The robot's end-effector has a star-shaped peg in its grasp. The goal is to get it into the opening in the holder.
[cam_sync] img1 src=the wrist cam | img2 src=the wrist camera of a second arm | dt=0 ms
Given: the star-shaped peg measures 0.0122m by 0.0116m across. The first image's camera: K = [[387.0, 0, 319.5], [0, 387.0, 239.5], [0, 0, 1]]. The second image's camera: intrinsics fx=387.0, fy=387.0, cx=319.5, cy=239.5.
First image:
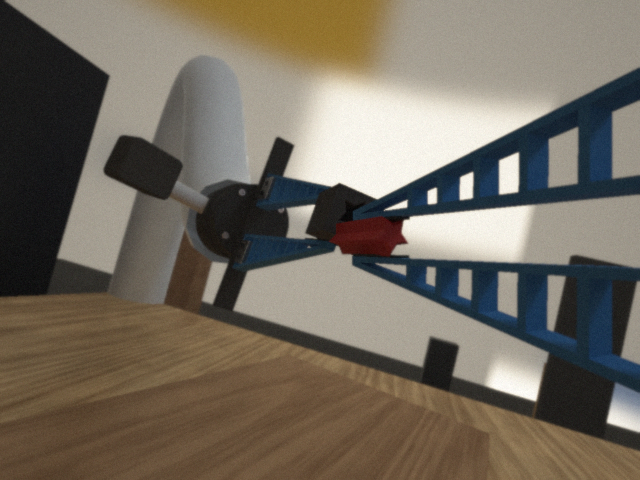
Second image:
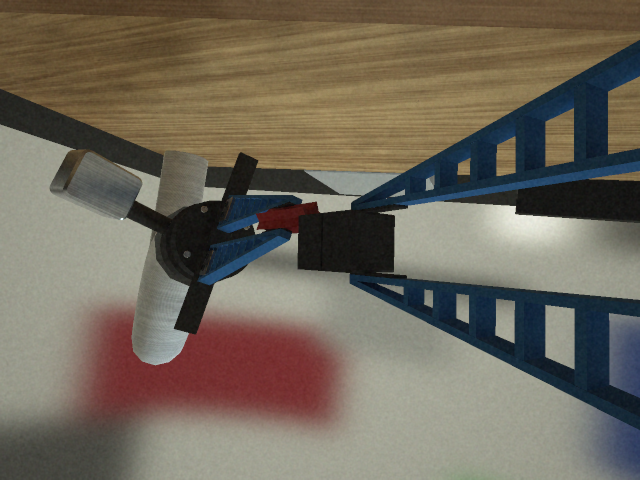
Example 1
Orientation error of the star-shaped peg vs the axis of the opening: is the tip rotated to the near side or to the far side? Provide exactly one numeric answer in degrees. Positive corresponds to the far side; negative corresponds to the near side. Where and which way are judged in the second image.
-1.9

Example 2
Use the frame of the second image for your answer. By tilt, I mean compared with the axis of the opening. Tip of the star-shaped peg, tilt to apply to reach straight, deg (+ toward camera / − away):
-1.9°

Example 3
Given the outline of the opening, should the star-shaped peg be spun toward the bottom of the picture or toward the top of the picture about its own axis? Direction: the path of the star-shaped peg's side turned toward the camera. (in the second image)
Up

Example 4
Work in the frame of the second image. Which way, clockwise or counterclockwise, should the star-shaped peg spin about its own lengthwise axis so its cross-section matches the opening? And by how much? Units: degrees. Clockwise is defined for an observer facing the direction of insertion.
3.9° counterclockwise

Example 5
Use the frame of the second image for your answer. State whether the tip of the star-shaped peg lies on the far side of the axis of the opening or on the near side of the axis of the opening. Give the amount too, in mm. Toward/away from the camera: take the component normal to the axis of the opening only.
0.9 mm to the near side

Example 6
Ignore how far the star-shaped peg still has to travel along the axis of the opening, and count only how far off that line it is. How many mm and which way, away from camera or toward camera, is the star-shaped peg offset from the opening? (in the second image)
0.9 mm toward the camera.

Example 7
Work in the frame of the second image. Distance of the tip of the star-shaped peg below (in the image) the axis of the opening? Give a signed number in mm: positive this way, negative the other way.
-10.6

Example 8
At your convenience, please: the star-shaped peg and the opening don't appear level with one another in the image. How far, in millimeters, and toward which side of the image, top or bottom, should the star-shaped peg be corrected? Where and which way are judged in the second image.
Toward the bottom, 10.6 mm
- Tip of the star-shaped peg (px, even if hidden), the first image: (342, 238)
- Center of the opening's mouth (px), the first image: (354, 215)
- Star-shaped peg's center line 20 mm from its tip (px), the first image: (364, 236)
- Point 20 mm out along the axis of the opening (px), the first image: (375, 210)
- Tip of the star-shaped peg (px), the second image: (314, 216)
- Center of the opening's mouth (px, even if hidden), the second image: (319, 243)
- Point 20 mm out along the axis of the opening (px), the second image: (290, 243)
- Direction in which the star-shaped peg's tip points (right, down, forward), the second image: [0.60, -0.02, -0.80]
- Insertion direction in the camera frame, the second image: [0.63, -0.02, -0.78]
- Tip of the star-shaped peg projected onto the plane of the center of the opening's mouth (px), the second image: (316, 216)
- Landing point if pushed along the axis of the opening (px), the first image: (341, 238)

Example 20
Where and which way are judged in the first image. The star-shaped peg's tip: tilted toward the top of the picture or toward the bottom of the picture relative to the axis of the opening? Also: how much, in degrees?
1.1° up
